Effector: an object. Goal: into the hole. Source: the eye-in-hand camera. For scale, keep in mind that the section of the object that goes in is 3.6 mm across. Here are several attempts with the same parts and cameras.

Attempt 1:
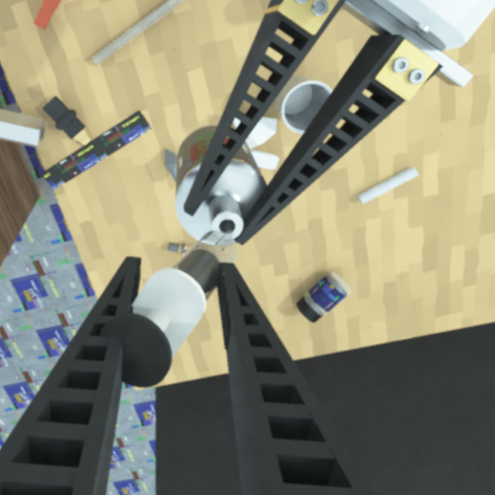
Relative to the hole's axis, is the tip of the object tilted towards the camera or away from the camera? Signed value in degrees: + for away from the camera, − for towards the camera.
14

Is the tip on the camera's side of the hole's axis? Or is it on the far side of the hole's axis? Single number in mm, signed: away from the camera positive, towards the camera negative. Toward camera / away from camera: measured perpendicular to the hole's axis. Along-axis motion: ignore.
-1.8

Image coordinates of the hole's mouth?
[227, 226]

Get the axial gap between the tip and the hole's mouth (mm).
9.9 mm

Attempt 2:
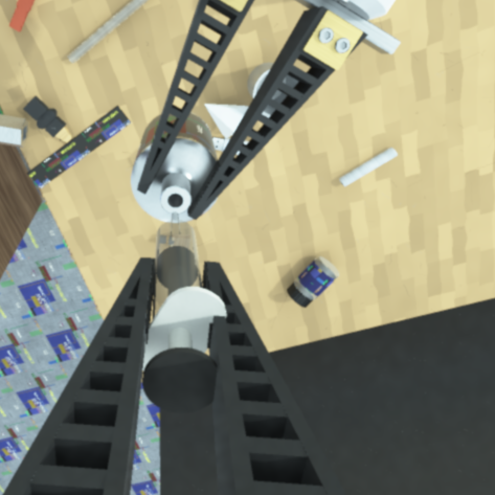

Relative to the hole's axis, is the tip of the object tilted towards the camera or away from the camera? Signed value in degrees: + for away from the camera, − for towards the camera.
1

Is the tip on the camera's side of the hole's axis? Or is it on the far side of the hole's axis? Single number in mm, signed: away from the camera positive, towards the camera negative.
-1.3

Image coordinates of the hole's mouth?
[175, 200]

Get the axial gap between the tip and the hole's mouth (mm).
17.5 mm

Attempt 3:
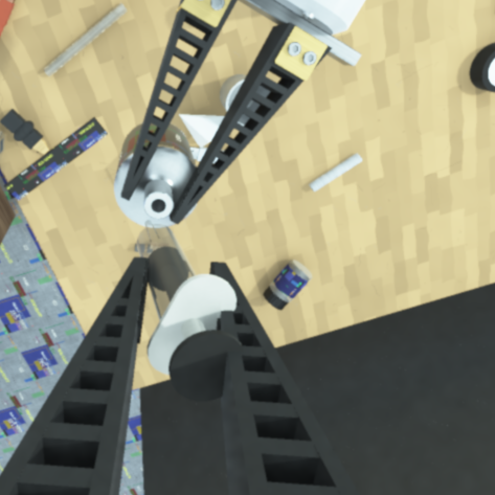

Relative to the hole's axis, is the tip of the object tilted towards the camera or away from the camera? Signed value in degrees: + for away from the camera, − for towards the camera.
4

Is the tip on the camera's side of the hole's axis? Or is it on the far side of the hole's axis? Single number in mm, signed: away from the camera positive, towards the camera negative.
-3.1

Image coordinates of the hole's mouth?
[158, 205]

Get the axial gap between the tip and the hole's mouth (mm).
25.5 mm

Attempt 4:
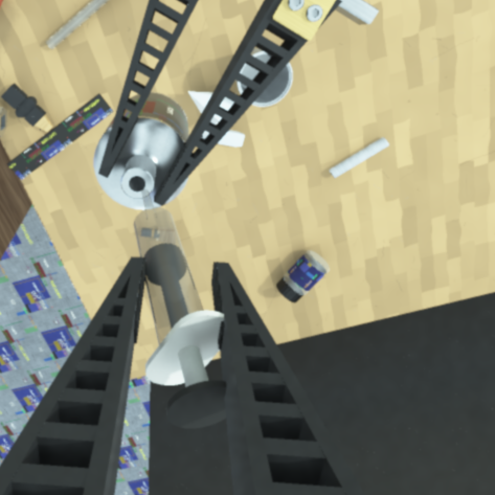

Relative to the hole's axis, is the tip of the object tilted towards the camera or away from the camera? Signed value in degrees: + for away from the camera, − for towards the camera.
-9

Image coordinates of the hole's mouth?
[137, 183]

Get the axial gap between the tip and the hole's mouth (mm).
8.5 mm

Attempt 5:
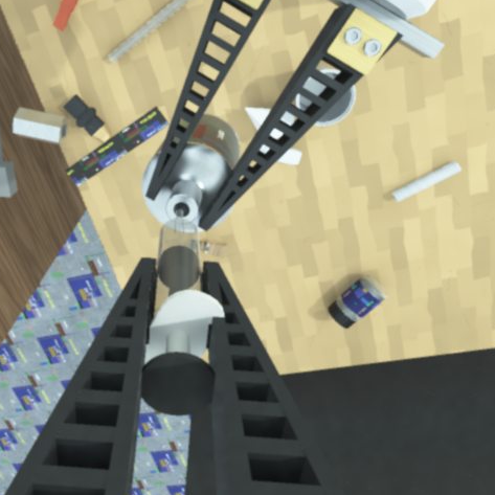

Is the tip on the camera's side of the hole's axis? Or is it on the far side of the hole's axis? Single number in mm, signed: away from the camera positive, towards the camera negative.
-1.7

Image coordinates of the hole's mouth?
[181, 209]

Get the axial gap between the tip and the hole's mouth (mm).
6.3 mm

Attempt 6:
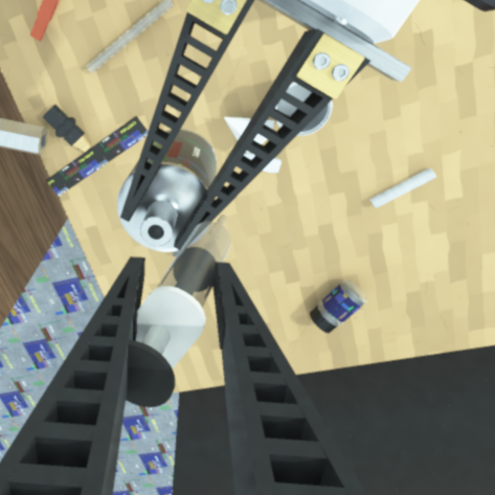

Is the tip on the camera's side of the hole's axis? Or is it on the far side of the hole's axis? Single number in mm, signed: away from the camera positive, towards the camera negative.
-13.2

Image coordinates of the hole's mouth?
[155, 232]

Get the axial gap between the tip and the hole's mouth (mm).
0.6 mm

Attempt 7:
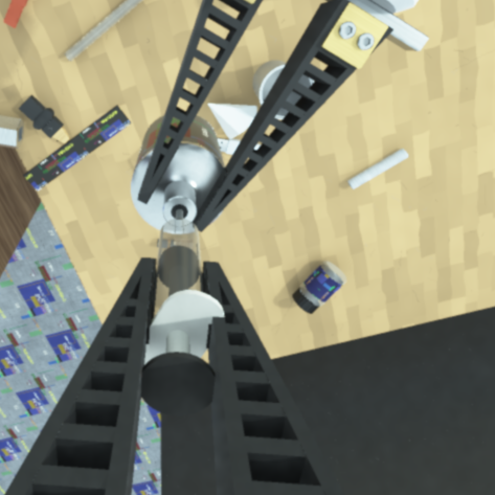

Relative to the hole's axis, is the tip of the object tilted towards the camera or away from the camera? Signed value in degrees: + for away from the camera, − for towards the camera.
0

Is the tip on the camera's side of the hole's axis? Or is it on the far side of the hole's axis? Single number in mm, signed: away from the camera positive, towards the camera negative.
0.0

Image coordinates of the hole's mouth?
[179, 212]

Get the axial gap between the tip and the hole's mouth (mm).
0.2 mm

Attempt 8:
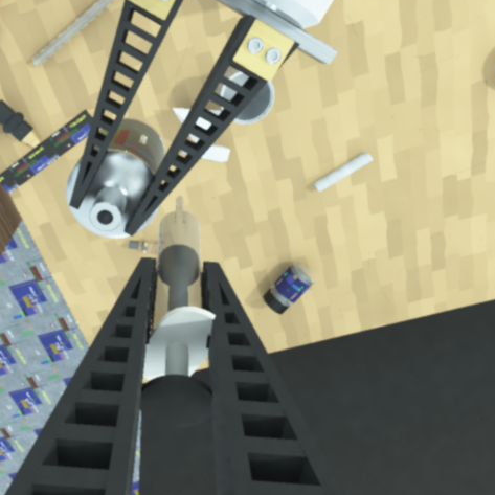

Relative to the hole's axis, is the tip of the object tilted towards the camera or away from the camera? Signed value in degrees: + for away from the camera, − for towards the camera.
-8

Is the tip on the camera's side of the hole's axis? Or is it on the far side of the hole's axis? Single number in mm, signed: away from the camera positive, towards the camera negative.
-17.5

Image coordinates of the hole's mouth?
[105, 217]

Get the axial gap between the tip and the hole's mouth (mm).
5.2 mm
